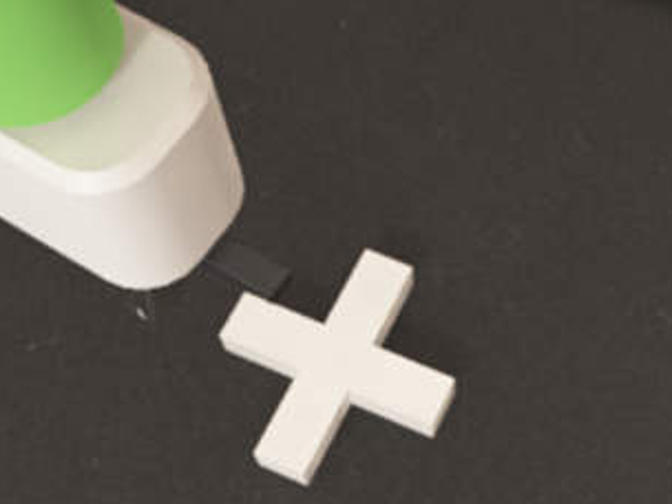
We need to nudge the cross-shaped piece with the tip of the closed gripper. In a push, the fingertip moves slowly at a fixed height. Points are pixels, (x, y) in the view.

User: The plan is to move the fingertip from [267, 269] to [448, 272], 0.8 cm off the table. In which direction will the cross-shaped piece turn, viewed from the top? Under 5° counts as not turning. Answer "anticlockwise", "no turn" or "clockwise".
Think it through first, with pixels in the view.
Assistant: In the view, it goes mostly right.
The center of mass is at [337, 363].
The push's line passes above the center of mass.
Pushing right, above the center of mass, turns it clockwise.
Answer: clockwise
